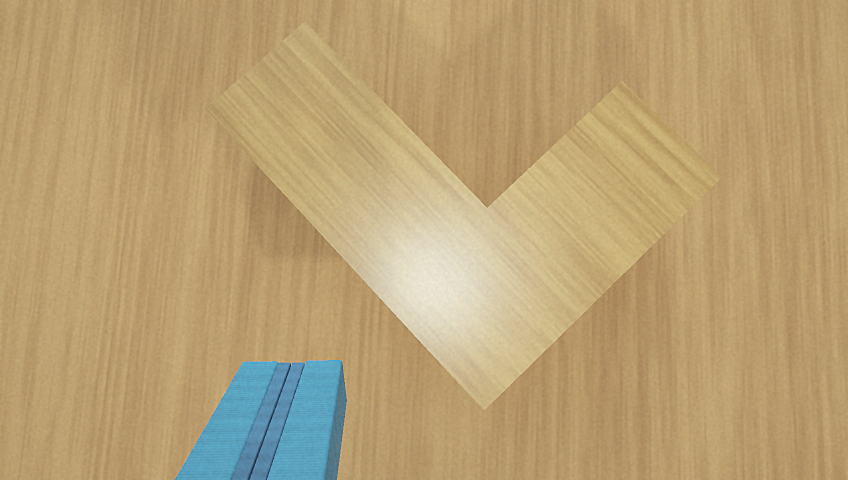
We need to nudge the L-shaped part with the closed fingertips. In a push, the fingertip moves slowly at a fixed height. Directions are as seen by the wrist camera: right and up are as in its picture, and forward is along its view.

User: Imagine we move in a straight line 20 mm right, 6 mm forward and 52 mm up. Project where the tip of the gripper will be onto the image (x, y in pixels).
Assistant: (405, 115)

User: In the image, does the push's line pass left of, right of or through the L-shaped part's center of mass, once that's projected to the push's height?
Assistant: Left of it

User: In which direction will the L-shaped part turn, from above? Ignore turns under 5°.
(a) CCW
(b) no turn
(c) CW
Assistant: c
